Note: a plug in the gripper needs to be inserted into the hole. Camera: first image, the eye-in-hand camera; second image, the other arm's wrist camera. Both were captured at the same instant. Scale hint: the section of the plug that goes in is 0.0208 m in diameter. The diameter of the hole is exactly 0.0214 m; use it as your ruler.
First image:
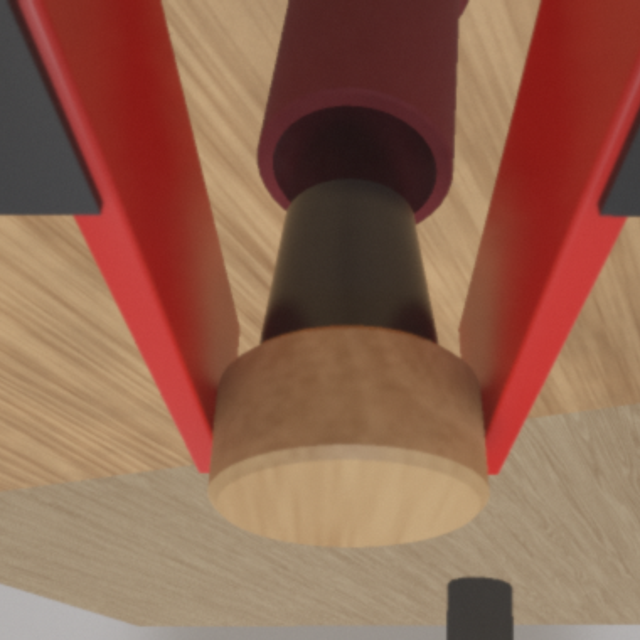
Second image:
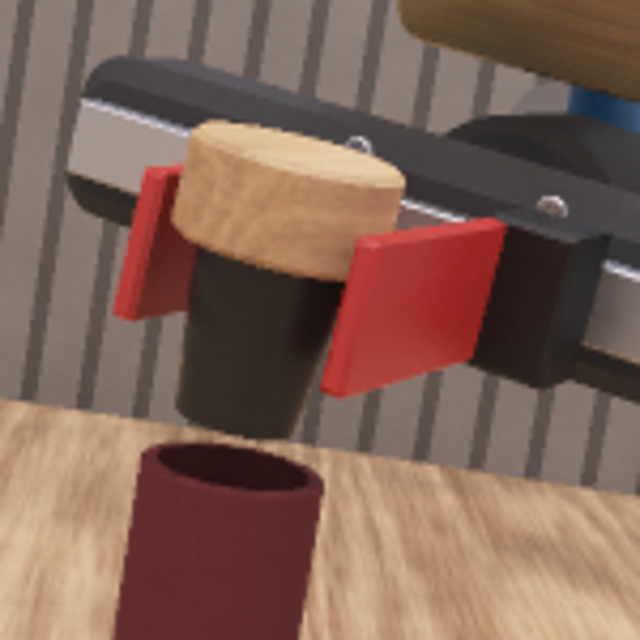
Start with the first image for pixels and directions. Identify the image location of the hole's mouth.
[354, 173]
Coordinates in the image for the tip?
[349, 226]
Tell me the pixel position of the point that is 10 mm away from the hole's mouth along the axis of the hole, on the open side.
[346, 233]
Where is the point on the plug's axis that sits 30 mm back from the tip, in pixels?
[348, 440]
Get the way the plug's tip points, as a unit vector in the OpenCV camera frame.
[0.01, -0.89, 0.46]
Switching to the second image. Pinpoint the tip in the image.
[234, 418]
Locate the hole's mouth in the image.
[233, 467]
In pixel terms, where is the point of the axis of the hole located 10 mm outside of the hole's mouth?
[244, 396]
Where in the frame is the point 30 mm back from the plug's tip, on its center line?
[286, 206]
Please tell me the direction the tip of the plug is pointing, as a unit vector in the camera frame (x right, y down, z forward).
[-0.23, 0.96, 0.18]
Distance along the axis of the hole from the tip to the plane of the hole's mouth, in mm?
7.1 mm
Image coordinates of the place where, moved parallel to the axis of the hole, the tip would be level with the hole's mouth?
[226, 469]
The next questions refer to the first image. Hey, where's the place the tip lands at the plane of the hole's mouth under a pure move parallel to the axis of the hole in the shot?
[354, 185]
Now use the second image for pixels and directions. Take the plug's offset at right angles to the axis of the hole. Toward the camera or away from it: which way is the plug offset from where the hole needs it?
Toward
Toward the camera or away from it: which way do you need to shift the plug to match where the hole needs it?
Away
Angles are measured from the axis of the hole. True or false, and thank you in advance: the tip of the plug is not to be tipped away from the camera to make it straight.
True
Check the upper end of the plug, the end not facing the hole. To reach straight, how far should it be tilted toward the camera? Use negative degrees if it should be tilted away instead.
-2.6°
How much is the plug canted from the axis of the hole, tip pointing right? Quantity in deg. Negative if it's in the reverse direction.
-4.4
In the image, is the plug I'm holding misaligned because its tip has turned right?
No
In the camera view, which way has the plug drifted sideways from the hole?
To the left
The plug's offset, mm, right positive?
-0.8 mm
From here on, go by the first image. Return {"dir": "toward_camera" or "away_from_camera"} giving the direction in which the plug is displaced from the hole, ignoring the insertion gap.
{"dir": "away_from_camera"}
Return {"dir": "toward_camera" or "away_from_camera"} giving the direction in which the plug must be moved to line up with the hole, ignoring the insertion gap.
{"dir": "toward_camera"}
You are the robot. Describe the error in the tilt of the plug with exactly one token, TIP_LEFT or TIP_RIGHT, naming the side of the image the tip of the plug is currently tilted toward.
TIP_LEFT
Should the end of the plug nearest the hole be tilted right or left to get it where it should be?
right
